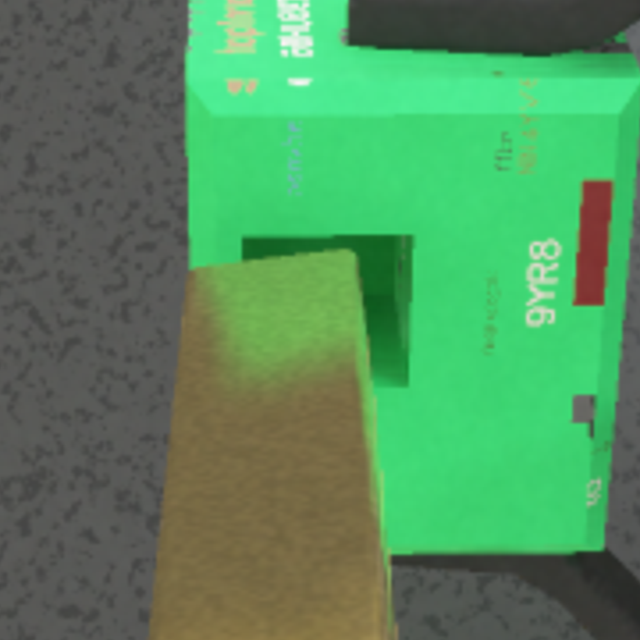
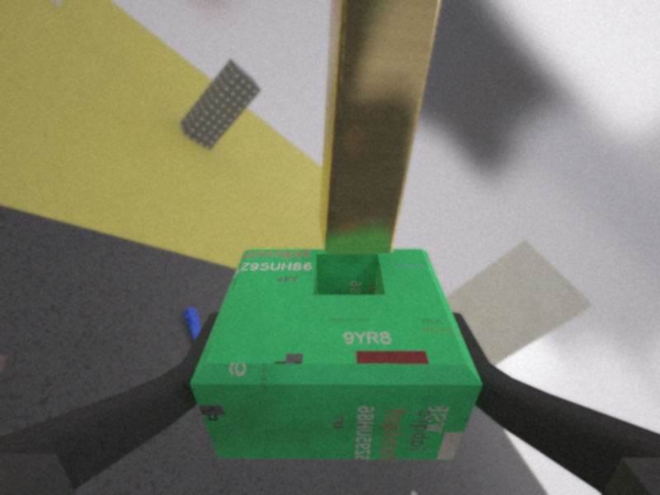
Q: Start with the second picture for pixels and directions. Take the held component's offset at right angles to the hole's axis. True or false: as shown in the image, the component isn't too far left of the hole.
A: True
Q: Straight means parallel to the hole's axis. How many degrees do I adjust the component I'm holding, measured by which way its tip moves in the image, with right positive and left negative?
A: 4°
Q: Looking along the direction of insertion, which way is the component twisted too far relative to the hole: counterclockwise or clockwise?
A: counterclockwise
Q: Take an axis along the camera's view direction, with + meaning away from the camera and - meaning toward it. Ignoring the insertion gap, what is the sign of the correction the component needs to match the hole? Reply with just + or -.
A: -
